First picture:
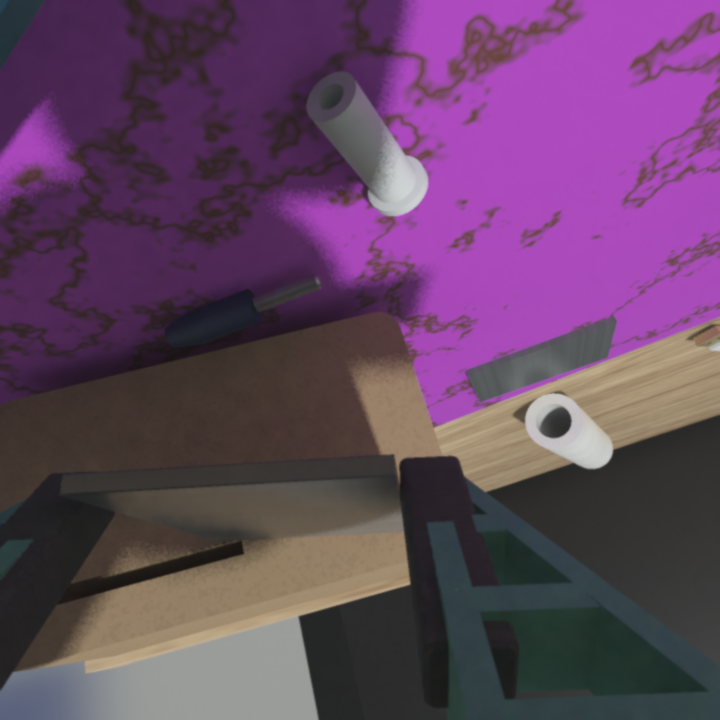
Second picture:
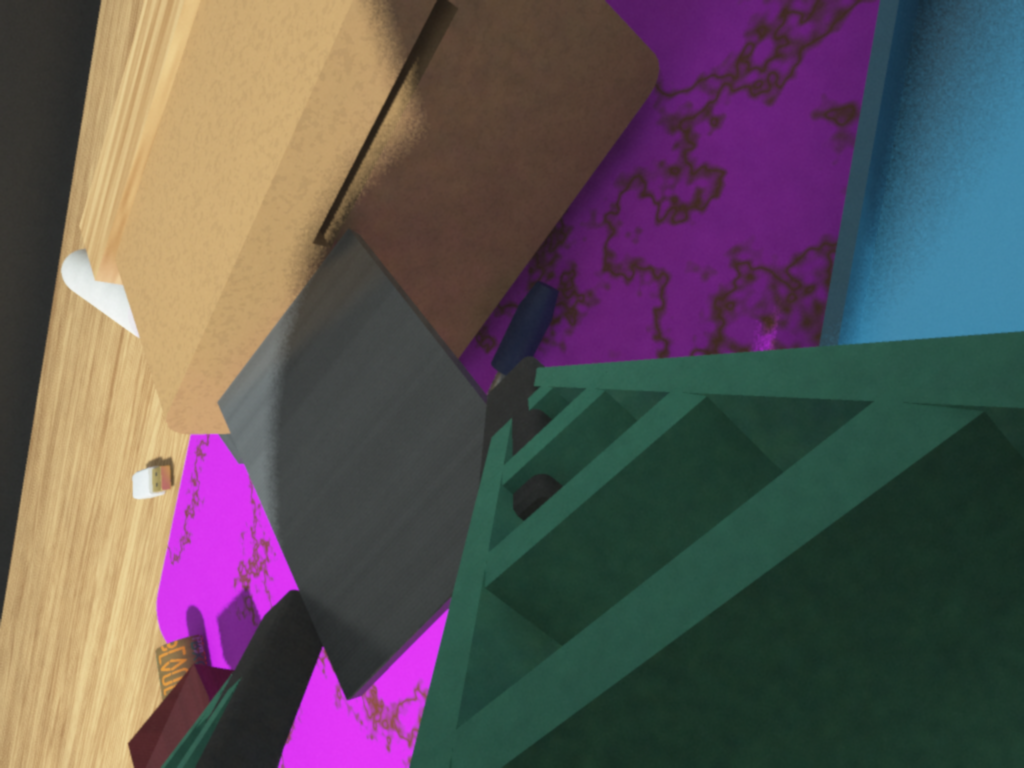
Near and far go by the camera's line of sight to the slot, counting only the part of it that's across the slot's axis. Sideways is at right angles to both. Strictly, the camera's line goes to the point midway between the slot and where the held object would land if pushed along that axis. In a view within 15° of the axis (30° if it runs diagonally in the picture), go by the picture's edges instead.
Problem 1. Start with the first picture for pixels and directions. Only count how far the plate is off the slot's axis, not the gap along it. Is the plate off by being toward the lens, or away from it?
Toward the lens, 31.7 mm.
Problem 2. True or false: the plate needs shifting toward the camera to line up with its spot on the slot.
False
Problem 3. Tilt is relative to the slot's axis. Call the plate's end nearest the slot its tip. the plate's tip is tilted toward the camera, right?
yes
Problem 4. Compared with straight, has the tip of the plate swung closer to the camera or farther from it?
closer
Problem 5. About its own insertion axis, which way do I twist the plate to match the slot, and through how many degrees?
Counterclockwise, through 12 degrees.
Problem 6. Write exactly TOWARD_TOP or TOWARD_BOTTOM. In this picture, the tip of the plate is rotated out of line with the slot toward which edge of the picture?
TOWARD_TOP
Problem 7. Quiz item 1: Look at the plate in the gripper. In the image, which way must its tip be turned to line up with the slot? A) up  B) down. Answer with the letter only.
B
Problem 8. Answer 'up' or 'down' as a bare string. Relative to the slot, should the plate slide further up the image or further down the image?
down
